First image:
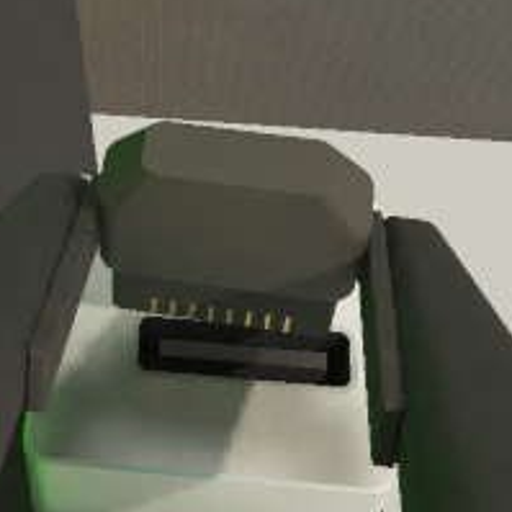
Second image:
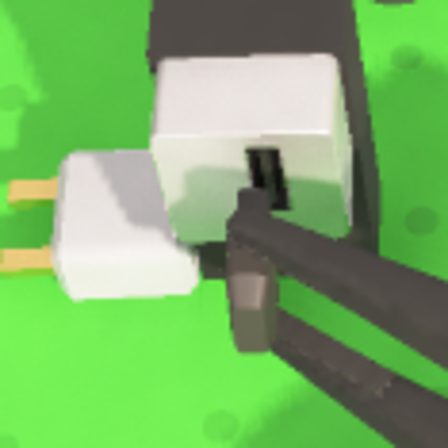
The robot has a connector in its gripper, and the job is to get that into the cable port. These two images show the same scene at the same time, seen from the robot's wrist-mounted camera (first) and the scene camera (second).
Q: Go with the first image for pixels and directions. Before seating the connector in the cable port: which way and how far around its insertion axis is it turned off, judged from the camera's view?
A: clockwise 4°
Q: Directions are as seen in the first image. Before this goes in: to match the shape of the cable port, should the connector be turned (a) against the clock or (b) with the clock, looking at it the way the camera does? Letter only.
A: a
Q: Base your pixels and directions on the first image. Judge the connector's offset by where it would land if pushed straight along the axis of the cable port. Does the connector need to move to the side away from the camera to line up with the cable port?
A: No
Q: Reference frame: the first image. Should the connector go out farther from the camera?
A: No
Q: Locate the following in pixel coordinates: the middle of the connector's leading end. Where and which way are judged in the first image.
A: (222, 296)
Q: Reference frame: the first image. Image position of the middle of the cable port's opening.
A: (243, 351)
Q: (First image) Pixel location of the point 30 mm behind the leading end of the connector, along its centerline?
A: (238, 160)
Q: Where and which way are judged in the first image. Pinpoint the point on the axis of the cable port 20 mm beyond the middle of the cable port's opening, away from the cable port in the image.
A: (255, 273)
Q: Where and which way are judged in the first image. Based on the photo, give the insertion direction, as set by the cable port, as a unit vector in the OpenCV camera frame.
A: [0.05, 0.60, 0.80]
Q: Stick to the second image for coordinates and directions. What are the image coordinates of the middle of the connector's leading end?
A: (256, 220)
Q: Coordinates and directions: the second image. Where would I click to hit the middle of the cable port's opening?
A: (268, 179)
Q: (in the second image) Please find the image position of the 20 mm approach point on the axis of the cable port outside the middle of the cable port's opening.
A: (263, 250)
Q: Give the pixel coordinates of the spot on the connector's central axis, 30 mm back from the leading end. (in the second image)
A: (249, 330)
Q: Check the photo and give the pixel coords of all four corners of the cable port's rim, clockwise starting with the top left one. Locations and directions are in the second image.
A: (244, 147), (278, 146), (291, 210), (258, 211)
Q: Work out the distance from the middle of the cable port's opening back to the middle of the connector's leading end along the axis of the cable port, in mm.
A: 9 mm
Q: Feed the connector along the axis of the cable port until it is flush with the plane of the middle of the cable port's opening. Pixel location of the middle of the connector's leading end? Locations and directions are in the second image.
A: (259, 187)
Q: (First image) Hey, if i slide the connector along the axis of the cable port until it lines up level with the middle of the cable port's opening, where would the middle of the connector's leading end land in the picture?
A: (218, 330)
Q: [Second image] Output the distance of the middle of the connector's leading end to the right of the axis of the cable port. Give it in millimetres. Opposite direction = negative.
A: -2
